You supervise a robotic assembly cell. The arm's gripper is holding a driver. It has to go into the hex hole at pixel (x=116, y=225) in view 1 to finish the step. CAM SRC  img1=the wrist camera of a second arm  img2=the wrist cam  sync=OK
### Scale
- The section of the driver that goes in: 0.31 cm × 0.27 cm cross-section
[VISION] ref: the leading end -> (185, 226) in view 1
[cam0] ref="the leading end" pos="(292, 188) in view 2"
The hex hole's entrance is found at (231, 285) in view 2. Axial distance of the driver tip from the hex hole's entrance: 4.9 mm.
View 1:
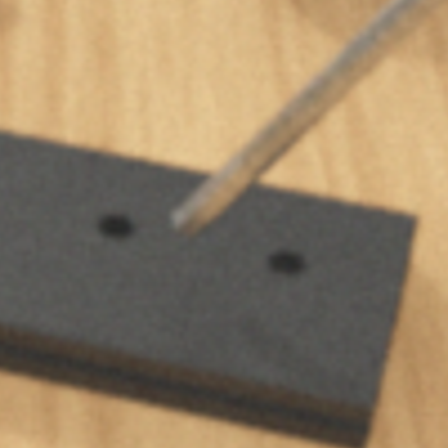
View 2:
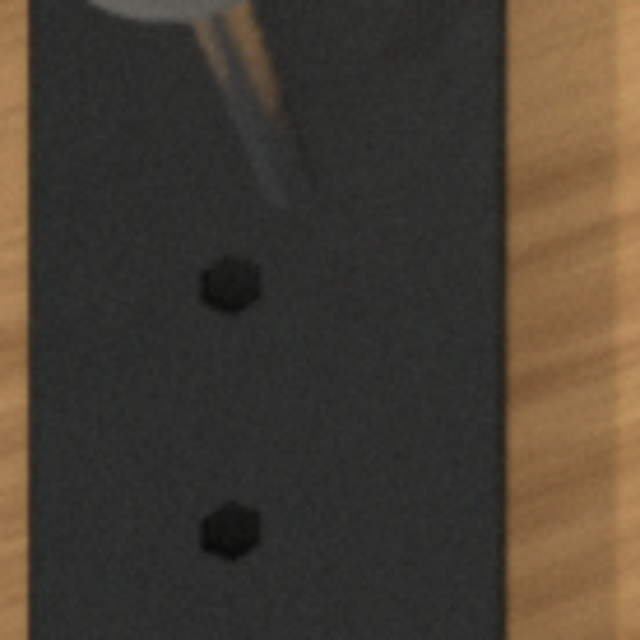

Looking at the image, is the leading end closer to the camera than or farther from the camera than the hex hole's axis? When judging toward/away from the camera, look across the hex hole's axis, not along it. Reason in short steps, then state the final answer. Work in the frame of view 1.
View 1: leading end at (185, 226), hex hole at (116, 225)
View 2: leading end at (292, 188), hex hole at (231, 285)
Let g be the gap along the axis, d the offset away from view 1's camera, and s the offset to the right in view 1
s ≈ 6.2 mm
In view 1 it looks 0.5 mm out along the axis: 0.79 g + 0.62 d - 0.01 s = 0.5
In view 2 it looks 0.2 mm across the axis (right is positive): -0.78 d - 0.63 s = 0.2
Solving: g = 4.8 mm, d = -5.3 mm
=> closer
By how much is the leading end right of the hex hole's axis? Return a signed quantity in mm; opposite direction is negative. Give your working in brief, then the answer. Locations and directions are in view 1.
Leading end at (185, 226), hex hole at (116, 225)
Gap along the axis ≈ 4.9 mm
Pushed straight in, it lands at (180, 268)
Its miss has a component of 67.7 px right
Scale that way ≈ 10.91 px/mm
Offset = 67.7 / 10.91 = 6.2 mm
=> 6.2
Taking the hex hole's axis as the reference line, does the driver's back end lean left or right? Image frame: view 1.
right
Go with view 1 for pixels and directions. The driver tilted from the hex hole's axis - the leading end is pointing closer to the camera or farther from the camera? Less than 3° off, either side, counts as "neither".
farther
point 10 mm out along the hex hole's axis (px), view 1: (124, 139)
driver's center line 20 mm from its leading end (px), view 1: (326, 89)
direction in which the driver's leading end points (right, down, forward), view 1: [-0.56, 0.59, 0.59]
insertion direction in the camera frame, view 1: [-0.05, 0.80, 0.60]
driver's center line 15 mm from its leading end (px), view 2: (258, 102)
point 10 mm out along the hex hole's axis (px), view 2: (207, 324)
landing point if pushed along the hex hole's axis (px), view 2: (301, 173)
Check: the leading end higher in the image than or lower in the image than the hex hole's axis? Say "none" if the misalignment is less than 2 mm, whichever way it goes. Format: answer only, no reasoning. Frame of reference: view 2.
higher
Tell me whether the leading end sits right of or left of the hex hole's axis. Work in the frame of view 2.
right
